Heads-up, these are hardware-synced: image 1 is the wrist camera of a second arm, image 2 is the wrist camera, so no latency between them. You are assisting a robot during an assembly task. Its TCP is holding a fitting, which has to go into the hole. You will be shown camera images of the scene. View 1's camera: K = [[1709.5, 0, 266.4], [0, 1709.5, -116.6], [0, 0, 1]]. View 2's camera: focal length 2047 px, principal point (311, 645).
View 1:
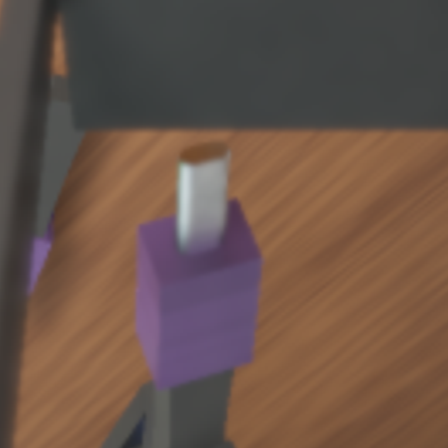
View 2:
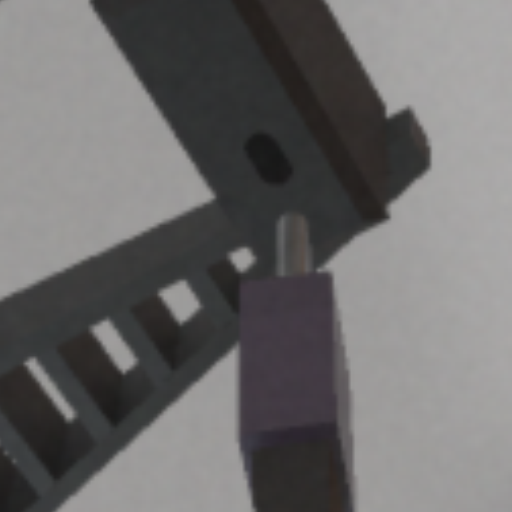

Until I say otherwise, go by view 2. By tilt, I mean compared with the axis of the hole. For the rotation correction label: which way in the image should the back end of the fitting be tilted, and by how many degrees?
Left, 2°

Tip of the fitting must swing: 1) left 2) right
2

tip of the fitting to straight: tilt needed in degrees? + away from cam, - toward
+3°

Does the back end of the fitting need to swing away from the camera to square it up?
No

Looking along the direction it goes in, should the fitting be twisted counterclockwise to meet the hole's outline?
Yes.
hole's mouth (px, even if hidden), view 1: (218, 78)
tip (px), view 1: (204, 153)
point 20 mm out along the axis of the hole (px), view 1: (224, 244)
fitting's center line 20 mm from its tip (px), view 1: (196, 300)
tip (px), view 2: (294, 236)
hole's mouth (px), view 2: (268, 159)
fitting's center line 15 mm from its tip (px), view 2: (296, 362)
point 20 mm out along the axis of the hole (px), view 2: (258, 300)
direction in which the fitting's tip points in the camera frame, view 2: [-0.01, -0.68, 0.74]
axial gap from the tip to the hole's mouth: 10.8 mm
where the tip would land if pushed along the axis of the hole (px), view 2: (297, 163)
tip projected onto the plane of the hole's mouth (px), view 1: (200, 58)
